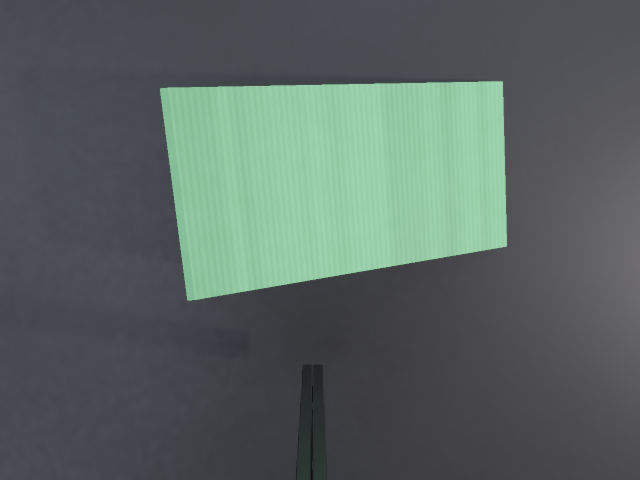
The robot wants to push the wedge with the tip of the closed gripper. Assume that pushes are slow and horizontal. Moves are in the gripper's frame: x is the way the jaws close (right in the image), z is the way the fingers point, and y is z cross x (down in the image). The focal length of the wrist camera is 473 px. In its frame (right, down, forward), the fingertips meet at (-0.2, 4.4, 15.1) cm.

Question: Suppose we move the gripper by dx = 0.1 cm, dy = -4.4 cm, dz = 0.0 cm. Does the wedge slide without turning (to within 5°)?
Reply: Yes
